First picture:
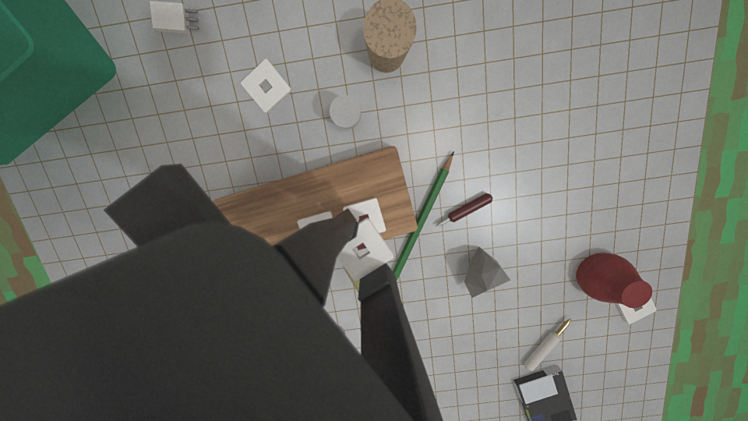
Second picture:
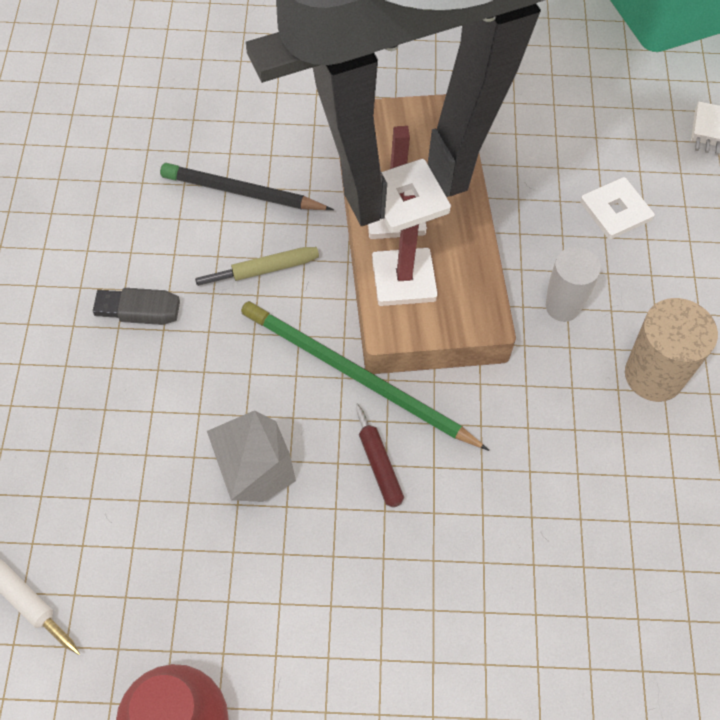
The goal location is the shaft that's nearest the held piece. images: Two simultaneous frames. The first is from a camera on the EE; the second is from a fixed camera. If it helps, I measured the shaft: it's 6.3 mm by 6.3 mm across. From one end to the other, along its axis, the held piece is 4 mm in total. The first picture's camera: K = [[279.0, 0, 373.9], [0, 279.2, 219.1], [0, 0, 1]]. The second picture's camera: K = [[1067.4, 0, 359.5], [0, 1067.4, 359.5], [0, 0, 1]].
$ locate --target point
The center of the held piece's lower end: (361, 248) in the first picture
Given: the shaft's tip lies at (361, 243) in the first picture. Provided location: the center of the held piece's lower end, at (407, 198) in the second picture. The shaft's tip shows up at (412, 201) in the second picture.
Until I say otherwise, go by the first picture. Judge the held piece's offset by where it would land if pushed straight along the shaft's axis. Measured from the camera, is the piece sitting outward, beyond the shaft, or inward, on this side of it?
Outward
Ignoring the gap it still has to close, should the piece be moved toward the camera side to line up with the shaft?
Yes
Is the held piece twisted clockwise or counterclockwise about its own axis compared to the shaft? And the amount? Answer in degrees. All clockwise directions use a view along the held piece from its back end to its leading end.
Counterclockwise, 17.2 degrees
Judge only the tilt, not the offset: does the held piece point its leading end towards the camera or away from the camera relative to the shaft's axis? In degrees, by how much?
0.0 degrees
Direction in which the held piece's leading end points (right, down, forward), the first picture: [0.00, -0.25, 0.97]
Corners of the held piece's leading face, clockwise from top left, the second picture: (364, 184), (423, 164), (450, 213), (390, 233)
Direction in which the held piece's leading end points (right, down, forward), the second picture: [-0.02, 0.47, 0.88]
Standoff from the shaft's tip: 1.1 mm
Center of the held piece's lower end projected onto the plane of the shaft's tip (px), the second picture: (406, 200)
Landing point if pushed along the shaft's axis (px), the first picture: (361, 247)
